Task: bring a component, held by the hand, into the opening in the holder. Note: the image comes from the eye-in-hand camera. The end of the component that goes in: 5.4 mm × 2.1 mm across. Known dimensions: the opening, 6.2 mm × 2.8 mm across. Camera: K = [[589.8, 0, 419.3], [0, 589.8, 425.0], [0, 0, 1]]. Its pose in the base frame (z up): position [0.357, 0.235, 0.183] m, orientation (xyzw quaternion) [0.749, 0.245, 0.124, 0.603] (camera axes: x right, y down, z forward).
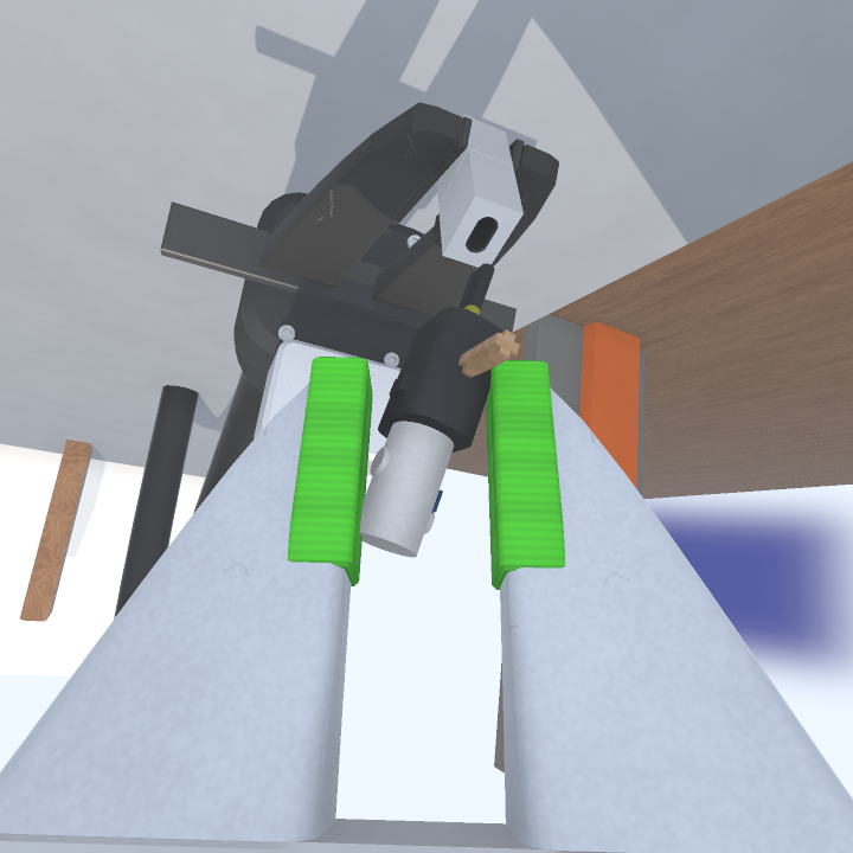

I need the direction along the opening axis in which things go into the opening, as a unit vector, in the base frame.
[0.08, -0.38, -0.92]

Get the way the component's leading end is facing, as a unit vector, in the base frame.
[0.25, 0.01, -0.97]

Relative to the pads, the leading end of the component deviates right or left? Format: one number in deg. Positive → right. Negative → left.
18

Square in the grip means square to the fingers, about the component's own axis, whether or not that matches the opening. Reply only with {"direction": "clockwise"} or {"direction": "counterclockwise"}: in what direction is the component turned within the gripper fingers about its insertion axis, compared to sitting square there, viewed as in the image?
{"direction": "clockwise"}

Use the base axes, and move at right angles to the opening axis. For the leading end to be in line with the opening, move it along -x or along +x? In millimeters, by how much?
-x, 0.3 mm

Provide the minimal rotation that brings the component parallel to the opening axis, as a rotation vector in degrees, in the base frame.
[-23, 9, -6]

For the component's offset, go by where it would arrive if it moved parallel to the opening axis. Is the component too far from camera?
Yes

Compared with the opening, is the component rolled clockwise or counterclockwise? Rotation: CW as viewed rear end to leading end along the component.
clockwise

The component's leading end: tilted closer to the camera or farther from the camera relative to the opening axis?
closer

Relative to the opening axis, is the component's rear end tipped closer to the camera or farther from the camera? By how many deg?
farther, 10°

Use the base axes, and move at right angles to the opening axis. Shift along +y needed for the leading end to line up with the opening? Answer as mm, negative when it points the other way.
1.3
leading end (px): (482,272)
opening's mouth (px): (481,235)
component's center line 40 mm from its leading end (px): (391,521)
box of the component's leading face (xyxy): [470, 262, 494, 281]
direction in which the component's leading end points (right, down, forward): [0.32, -0.88, 0.34]
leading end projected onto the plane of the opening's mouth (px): (478,242)
